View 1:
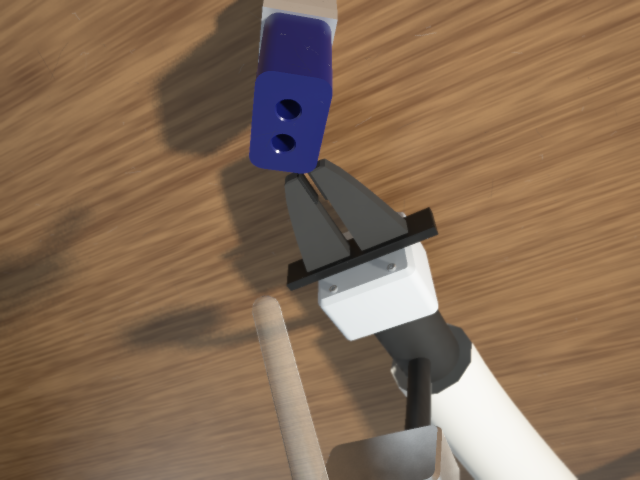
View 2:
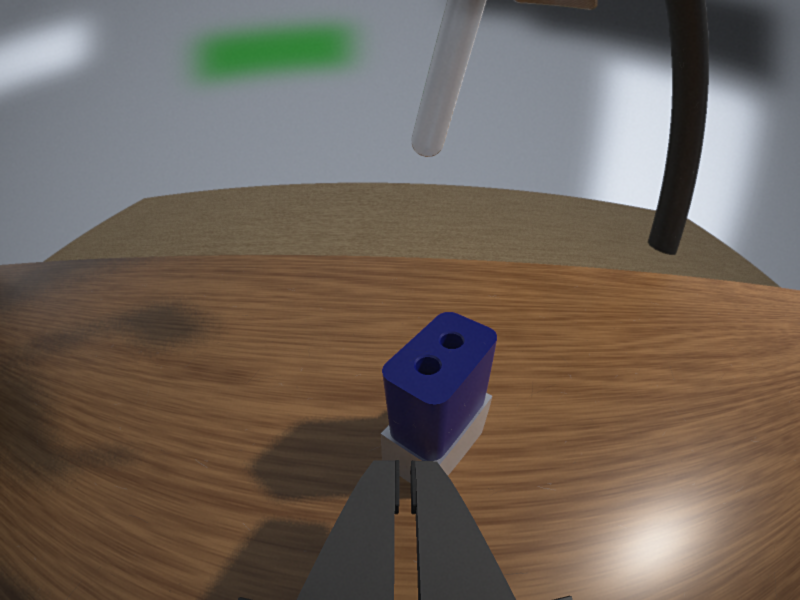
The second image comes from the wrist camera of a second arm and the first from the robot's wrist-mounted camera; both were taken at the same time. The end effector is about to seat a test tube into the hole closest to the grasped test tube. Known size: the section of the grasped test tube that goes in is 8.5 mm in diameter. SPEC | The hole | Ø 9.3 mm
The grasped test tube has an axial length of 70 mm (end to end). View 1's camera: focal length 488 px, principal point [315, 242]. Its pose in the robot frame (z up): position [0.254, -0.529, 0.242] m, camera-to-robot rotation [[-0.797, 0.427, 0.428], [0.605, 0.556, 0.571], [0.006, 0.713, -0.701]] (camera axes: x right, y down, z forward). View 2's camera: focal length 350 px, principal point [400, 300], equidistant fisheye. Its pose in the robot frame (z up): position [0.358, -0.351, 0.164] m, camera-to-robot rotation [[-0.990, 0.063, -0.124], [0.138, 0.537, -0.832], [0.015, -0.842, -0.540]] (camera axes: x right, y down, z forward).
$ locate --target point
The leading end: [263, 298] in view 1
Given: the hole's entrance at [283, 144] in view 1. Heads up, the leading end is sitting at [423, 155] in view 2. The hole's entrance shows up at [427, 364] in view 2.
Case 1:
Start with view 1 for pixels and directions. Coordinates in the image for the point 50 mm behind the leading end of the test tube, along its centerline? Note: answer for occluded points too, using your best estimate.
[306, 464]
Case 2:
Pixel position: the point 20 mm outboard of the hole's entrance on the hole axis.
[280, 177]
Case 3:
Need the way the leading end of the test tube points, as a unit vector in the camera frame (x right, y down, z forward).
[-0.28, -0.75, 0.60]
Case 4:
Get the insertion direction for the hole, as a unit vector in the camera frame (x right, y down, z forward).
[0.01, -0.78, 0.63]
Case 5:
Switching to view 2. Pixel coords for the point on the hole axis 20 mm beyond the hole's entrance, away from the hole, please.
[428, 324]
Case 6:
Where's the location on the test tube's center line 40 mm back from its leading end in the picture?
[464, 9]
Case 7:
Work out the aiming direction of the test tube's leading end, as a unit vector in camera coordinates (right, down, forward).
[-0.21, 0.69, 0.70]
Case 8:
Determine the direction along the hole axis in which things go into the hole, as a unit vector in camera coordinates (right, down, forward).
[0.05, 0.80, 0.60]
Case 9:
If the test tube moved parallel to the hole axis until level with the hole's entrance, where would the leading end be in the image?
[425, 358]
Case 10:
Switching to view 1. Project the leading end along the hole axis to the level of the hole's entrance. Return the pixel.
[277, 139]
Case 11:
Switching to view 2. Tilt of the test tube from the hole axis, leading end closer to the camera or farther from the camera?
Farther
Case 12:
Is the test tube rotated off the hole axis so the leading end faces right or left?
Left
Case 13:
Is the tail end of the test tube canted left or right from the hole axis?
Right
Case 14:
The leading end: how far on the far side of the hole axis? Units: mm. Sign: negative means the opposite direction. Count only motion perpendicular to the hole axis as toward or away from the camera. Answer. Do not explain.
3.1
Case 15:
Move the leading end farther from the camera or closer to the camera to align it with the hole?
Closer
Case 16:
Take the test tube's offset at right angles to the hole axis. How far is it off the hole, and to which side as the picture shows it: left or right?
0.8 mm to the left
